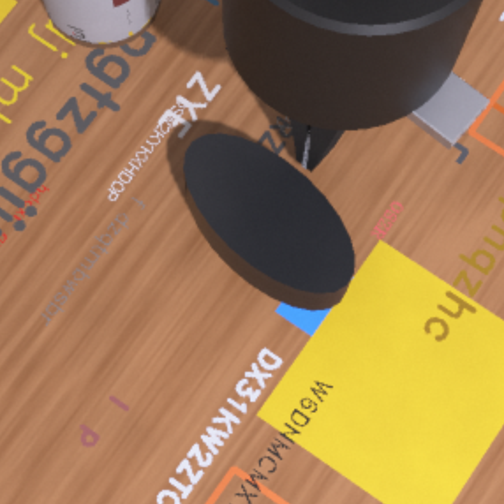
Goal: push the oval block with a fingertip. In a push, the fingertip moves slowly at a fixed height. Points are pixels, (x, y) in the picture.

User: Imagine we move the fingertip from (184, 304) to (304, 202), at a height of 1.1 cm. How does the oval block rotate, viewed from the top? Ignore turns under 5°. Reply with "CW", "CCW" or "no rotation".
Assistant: CCW
